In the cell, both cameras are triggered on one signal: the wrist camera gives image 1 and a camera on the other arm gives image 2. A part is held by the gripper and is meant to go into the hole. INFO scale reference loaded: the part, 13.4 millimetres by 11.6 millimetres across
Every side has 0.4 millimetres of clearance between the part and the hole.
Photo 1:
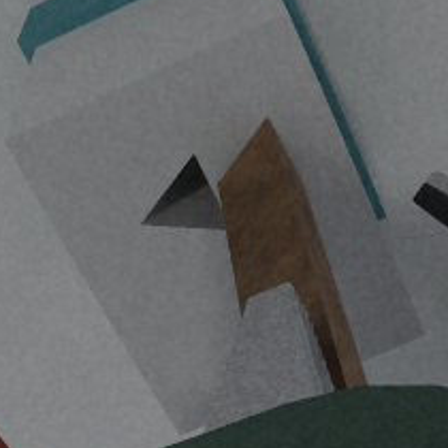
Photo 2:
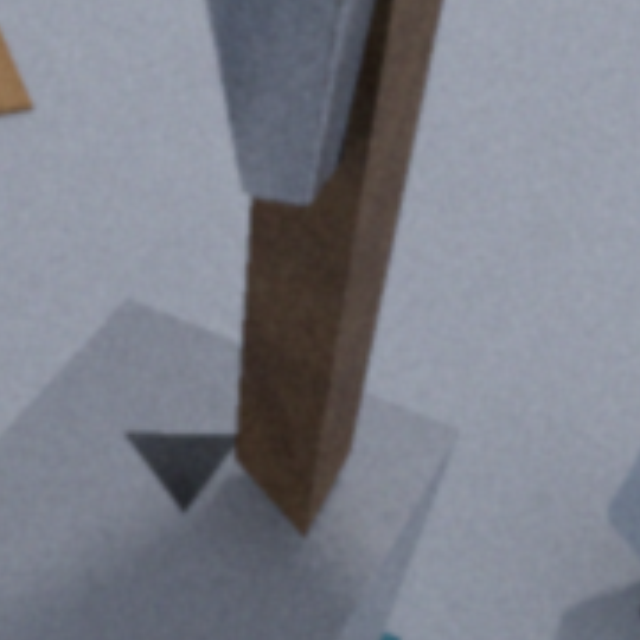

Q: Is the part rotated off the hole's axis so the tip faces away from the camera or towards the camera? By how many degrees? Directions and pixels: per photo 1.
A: 6° towards
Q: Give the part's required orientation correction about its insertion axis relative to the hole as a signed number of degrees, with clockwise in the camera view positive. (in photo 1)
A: 3°
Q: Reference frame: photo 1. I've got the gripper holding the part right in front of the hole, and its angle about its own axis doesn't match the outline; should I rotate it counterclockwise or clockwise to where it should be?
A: Rotate it 3° clockwise.
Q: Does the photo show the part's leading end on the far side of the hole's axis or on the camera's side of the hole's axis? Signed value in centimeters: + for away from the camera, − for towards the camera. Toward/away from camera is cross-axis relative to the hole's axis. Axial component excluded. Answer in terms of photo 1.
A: -0.6
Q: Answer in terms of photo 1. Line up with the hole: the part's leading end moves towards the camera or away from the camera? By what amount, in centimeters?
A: 0.6 cm away
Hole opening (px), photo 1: (188, 203)
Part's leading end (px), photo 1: (262, 161)
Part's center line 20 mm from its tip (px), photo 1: (281, 233)
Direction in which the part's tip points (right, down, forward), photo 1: [-0.11, -0.49, 0.87]
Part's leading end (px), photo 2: (296, 482)
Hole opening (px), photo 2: (183, 459)
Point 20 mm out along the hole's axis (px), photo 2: (195, 330)
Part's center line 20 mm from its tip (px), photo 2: (313, 361)
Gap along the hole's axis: 0.2 cm
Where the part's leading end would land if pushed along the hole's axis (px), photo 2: (293, 492)
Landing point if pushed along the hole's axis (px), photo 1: (261, 157)
